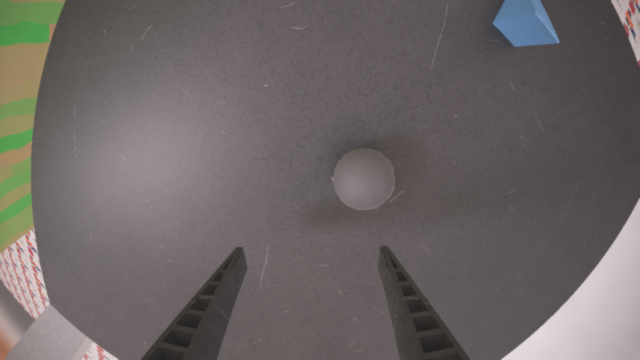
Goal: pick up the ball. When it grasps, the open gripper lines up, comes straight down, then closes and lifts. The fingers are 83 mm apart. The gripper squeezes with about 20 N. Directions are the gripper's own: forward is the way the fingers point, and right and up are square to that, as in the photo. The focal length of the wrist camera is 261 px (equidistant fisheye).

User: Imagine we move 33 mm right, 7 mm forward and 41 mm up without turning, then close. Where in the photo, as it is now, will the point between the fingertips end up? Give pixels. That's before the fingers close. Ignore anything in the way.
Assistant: (367, 192)

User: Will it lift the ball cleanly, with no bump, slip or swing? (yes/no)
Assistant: no
